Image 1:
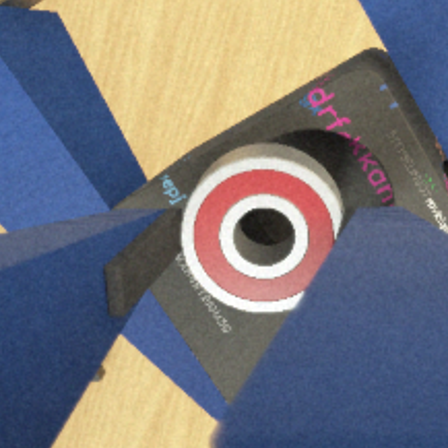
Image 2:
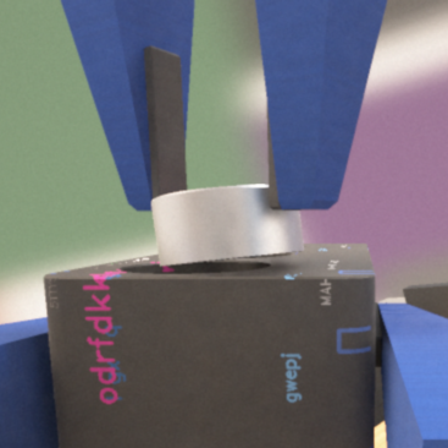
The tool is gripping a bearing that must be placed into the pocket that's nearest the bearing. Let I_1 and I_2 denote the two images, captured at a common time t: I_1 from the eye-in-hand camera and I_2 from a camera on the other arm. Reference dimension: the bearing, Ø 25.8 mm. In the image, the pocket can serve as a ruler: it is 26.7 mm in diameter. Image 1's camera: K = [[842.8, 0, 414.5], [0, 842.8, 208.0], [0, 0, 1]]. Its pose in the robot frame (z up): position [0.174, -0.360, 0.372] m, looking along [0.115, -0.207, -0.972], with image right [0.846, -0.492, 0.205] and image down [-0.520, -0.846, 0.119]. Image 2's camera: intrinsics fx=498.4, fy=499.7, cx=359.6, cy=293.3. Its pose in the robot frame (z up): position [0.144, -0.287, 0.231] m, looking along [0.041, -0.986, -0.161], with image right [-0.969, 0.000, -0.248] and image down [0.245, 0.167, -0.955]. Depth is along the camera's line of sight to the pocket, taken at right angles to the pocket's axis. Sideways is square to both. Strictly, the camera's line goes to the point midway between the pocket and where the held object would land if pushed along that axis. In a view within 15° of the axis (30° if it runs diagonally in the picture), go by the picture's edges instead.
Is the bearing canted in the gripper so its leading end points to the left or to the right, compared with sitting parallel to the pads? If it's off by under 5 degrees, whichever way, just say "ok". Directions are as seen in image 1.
left
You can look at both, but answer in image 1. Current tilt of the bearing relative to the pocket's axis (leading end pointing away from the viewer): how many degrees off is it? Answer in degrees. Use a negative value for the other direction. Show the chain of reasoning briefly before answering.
Leading end at (267, 217)
10 mm back along its center line: (264, 234)
If it were straight, that would be at (256, 234)
The difference has a component of 3.6 px toward the viewer
At about 5.98 px/mm, that's 3.6 / 5.98 = 0.6 mm
Its tail end leans asin(0.6 / 10) = 3° that way, so its leading end points away from the viewer
Final answer: 3
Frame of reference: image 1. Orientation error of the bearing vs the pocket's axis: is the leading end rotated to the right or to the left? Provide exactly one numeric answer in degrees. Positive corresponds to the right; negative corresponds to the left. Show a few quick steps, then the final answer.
Leading end at (267, 217)
10 mm back along its center line: (264, 234)
If it were straight, that would be at (256, 234)
The difference has a component of 6.7 px to the right
At about 6.38 px/mm, that's 6.7 / 6.38 = 1.1 mm
Its tail end leans asin(1.1 / 10) = 6° that way, so its leading end points to the left
Final answer: -6
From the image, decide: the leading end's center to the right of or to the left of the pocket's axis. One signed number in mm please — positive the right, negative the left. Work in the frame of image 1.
-6.2
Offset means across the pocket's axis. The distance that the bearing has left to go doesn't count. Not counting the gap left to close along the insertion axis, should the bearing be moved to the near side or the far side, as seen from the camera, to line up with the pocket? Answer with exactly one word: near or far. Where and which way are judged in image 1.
near
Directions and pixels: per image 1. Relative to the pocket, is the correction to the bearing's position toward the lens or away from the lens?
Toward the lens
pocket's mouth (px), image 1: (315, 207)
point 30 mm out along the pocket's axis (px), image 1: (290, 263)
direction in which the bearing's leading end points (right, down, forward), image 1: [-0.12, -0.26, 0.96]
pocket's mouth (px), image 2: (198, 266)
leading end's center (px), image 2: (234, 258)
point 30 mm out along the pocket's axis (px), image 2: (190, 101)
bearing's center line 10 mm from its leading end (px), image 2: (227, 203)
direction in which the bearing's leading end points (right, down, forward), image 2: [0.11, 0.99, 0.09]
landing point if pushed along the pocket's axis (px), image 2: (234, 267)
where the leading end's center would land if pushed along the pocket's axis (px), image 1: (269, 215)
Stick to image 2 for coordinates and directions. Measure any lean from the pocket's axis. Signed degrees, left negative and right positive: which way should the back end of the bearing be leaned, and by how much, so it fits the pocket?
+5°
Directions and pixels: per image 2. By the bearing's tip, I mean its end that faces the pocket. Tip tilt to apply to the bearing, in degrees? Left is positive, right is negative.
+5°
